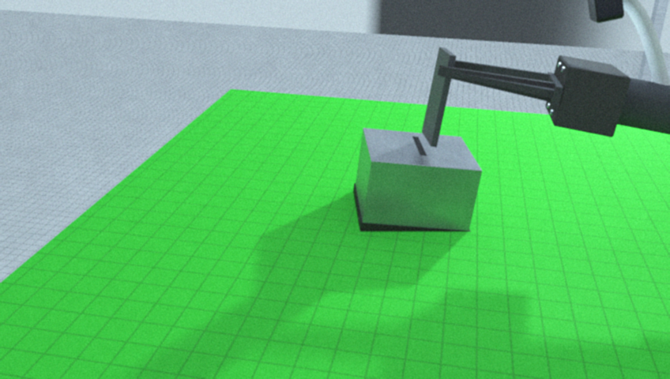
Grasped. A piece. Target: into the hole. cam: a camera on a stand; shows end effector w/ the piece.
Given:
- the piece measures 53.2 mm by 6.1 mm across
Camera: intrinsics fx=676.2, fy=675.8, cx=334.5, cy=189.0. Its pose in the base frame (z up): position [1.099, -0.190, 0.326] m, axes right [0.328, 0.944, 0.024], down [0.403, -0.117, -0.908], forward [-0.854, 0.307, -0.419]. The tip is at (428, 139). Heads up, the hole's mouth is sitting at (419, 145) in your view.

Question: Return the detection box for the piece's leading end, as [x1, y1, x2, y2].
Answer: [421, 132, 436, 147]
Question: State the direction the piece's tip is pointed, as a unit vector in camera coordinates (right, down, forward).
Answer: [-0.16, 0.93, 0.33]
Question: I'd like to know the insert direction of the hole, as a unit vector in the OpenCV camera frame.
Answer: [-0.11, 0.90, 0.41]
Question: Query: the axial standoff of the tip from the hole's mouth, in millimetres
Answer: 10 mm
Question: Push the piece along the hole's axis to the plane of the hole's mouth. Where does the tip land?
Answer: (427, 148)
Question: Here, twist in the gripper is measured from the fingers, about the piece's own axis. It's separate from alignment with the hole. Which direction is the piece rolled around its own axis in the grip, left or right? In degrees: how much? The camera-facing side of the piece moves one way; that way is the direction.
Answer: right, 15°
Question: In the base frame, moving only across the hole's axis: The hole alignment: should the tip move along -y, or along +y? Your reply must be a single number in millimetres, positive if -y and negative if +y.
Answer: 5
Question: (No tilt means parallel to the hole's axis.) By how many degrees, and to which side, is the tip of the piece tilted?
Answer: 2° to the left
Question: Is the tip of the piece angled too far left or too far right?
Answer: Too far left
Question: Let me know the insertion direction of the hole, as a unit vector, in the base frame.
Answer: [-0.02, -0.08, -1.00]
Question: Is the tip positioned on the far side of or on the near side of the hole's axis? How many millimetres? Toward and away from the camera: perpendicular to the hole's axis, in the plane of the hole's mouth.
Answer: Hard to tell from this view: probably between 14 mm to the near side and 1 mm to the near side. I'd look again from closer, or from another side.
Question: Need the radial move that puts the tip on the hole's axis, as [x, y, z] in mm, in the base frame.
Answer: [-8.5, -4.9, 0.6]
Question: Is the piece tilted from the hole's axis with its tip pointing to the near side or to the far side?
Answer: near side
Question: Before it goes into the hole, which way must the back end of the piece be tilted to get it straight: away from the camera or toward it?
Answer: The back end must be tilted 5° toward the camera.
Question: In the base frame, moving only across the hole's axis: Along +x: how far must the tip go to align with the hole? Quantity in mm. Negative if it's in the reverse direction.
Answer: -8
